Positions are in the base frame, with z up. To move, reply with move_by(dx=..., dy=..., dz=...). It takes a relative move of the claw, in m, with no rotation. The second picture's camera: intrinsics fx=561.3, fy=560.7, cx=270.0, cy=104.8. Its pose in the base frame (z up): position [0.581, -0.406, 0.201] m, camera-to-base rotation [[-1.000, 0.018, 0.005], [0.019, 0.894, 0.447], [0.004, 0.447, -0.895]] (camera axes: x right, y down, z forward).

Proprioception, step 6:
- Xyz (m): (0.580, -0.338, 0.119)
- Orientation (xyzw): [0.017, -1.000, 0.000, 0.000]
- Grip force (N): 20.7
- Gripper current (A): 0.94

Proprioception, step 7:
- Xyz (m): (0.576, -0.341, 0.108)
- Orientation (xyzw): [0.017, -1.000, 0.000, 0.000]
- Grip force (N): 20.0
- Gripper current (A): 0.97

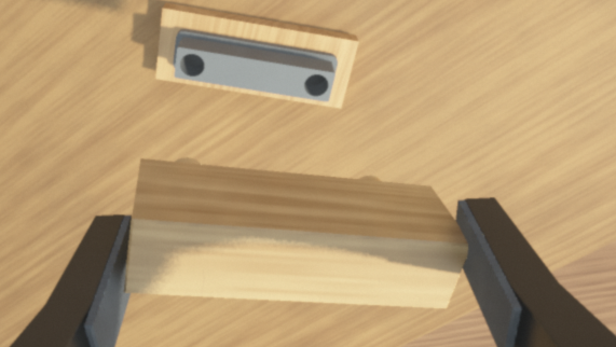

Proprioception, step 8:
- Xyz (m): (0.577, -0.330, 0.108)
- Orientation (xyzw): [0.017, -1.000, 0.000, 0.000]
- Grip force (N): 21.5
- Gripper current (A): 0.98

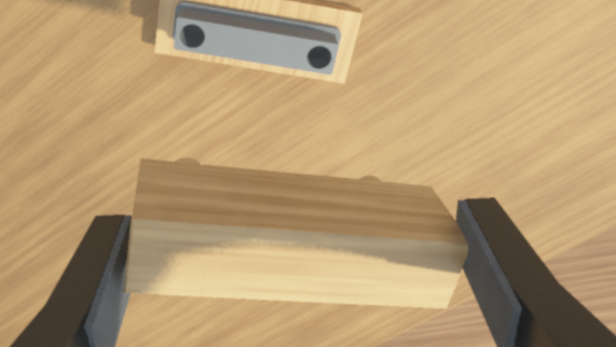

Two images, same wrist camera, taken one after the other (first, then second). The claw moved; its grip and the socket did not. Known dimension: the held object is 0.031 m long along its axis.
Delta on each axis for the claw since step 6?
(-0.003, 0.008, -0.011)

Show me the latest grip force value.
21.5 N

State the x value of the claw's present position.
0.577
